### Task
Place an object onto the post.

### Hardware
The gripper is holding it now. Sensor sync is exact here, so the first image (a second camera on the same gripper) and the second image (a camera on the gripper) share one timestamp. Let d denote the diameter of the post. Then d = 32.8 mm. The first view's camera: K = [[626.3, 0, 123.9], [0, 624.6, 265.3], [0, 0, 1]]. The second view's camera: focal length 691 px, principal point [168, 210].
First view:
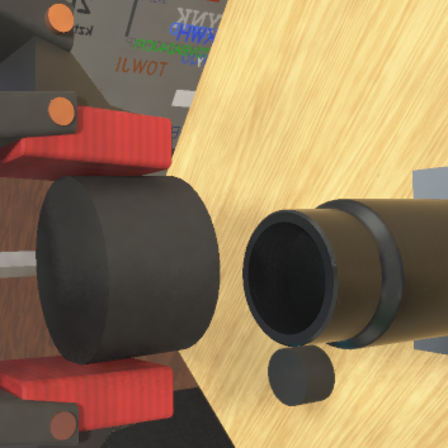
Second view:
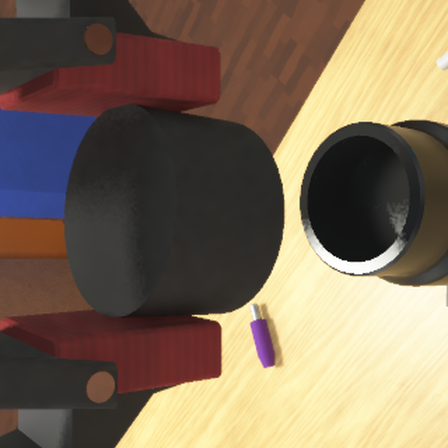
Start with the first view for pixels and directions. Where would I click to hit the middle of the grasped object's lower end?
[169, 263]

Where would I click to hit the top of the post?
[283, 278]

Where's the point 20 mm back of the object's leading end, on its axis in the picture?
[80, 270]

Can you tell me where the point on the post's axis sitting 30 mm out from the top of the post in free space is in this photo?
[176, 285]

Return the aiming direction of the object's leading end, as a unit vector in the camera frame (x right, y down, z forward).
[0.89, -0.07, 0.46]

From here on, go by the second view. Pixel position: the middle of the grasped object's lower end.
[217, 217]

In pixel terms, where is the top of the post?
[354, 198]

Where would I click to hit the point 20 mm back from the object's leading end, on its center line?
[126, 210]

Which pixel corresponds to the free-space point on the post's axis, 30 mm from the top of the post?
[249, 190]

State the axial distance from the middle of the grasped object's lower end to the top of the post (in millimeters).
34 mm

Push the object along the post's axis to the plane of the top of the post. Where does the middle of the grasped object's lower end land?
[338, 222]

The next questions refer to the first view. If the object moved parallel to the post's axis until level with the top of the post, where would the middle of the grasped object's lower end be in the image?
[295, 256]

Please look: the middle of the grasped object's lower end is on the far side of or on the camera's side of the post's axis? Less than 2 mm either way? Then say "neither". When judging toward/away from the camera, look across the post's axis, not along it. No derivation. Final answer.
camera's side

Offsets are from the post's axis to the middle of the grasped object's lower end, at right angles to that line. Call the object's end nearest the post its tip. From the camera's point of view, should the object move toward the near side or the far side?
Toward the far side.

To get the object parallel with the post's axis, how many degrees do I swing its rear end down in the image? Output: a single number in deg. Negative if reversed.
-1

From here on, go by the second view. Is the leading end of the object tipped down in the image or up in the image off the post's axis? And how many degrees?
down, 1°
